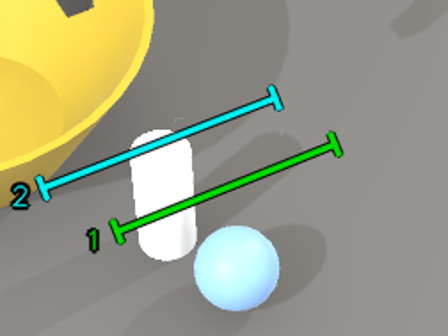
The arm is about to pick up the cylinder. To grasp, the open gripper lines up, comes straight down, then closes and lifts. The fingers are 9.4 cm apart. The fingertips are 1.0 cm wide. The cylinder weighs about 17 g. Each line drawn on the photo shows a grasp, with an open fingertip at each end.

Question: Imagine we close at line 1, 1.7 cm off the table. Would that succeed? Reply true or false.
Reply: true
